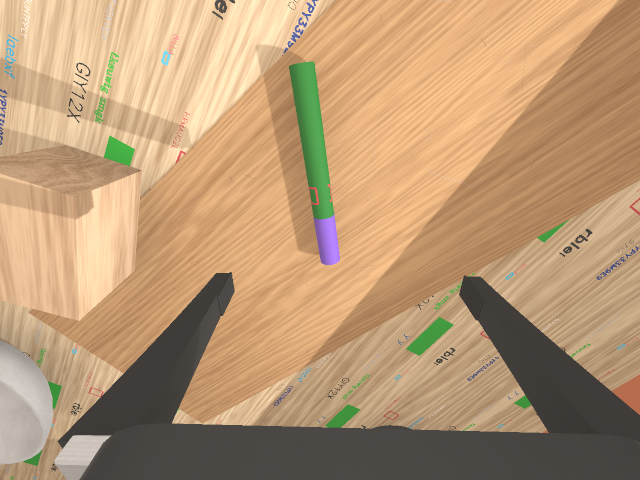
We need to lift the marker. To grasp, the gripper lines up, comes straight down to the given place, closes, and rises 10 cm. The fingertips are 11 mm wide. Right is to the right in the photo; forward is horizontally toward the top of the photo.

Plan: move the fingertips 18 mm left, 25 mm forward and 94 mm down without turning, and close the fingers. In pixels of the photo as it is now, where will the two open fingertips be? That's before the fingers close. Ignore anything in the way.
(241, 180) and (390, 181)

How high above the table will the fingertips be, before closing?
4 mm

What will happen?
It's held firmly, and lifts cleanly.
